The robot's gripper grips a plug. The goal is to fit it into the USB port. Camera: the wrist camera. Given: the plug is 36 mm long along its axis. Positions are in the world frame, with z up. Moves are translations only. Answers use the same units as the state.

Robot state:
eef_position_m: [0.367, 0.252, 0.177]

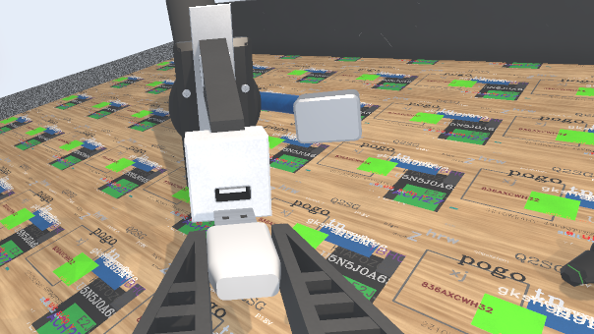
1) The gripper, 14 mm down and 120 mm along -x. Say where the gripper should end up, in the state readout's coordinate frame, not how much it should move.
[0.247, 0.252, 0.163]
